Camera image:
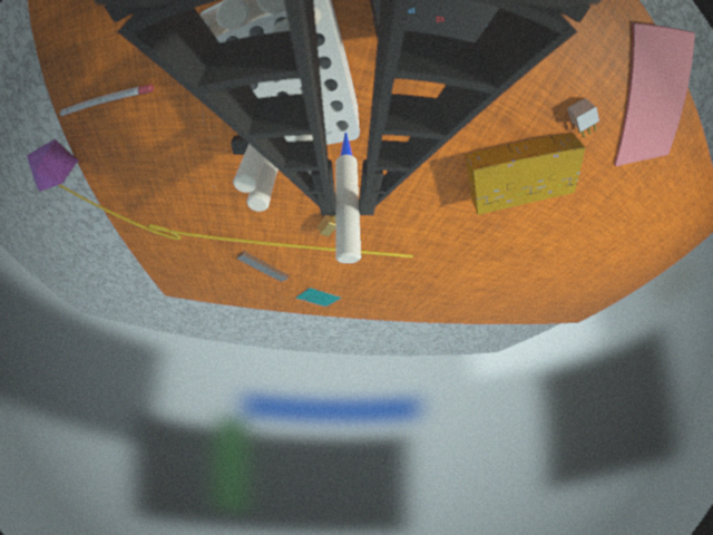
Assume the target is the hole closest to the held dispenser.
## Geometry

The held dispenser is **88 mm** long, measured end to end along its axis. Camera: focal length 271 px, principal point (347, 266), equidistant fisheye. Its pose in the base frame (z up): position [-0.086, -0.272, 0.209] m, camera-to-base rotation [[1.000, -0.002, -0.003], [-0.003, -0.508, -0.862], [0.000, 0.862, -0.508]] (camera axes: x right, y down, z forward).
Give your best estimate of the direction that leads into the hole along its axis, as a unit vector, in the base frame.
[0.00, 0.00, -1.00]
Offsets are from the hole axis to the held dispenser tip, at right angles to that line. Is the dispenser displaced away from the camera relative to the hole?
Yes
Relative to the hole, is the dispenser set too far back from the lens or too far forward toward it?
Too far back from the lens, 2.1 mm.
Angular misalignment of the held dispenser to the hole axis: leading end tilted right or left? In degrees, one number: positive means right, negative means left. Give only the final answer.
-1
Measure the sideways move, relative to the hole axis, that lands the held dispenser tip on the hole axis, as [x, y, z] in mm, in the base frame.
[-2.6, 2.2, 0.0]
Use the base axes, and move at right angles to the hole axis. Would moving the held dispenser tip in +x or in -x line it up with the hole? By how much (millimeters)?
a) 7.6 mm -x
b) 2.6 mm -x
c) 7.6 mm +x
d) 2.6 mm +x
b
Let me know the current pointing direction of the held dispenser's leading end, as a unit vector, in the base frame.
[-0.02, 0.20, -0.98]
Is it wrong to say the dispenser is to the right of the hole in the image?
No
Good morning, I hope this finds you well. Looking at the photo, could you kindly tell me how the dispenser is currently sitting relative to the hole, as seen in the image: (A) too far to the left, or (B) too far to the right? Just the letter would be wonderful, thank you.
B
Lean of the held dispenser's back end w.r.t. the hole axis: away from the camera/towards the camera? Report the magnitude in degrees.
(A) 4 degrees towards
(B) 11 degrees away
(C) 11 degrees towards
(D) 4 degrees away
B
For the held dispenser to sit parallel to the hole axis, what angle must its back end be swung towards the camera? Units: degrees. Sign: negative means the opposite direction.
11
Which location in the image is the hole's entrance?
(341, 125)
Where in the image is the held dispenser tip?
(345, 133)
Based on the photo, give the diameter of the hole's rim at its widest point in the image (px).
14 px
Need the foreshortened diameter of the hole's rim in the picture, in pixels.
11 px
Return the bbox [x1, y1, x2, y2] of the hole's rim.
[335, 120, 348, 131]
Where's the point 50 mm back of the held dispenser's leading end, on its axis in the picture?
(347, 194)
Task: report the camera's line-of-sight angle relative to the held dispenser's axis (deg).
43 degrees
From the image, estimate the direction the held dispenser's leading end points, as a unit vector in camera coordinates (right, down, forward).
[-0.02, -0.94, 0.33]
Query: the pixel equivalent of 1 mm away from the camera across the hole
1.3
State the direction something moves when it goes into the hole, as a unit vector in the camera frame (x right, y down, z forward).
[0.00, -0.86, 0.51]
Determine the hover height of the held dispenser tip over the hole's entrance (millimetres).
6.0 mm
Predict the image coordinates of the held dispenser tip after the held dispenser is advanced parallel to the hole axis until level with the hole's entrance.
(345, 128)
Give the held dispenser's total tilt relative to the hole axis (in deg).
11 degrees
